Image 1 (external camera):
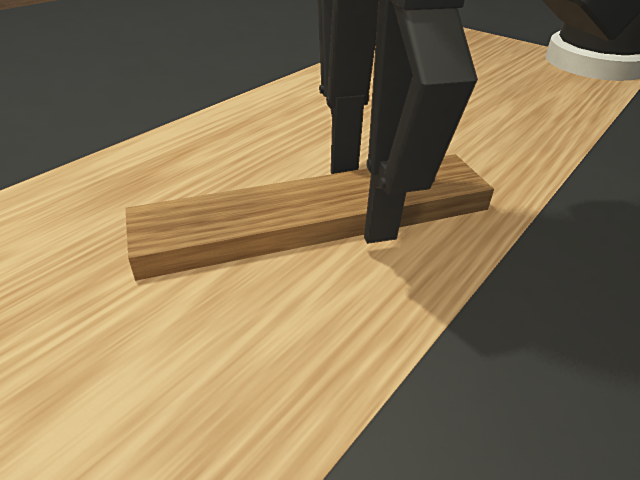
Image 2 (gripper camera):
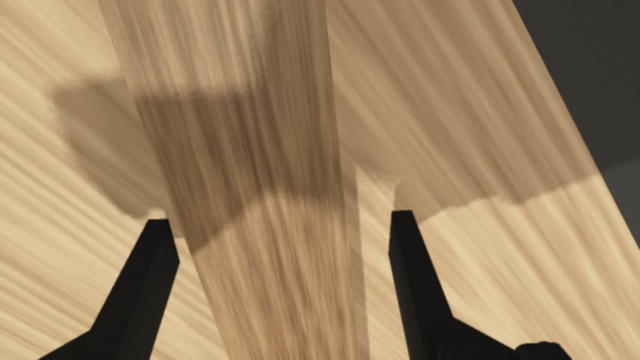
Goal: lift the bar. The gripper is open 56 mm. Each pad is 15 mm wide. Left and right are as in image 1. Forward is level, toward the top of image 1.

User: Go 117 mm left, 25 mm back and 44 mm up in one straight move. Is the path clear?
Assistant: Yes.
